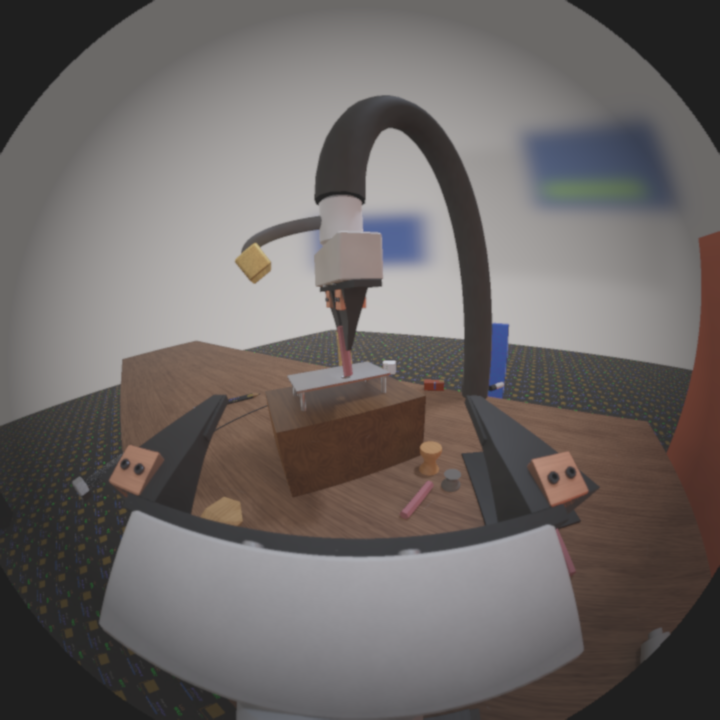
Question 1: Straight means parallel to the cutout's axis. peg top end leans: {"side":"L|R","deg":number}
{"side":"L","deg":3.7}
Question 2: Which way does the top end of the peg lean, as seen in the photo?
Left
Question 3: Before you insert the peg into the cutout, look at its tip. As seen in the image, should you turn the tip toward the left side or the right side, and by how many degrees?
The left side, 3.7 degrees
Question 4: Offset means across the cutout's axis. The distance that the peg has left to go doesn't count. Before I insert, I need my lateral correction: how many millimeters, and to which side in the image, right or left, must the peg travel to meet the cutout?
2.5 mm, left
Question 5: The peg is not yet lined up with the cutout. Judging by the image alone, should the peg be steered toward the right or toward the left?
Toward the left
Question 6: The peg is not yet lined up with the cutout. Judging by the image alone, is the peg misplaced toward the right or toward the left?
Toward the right
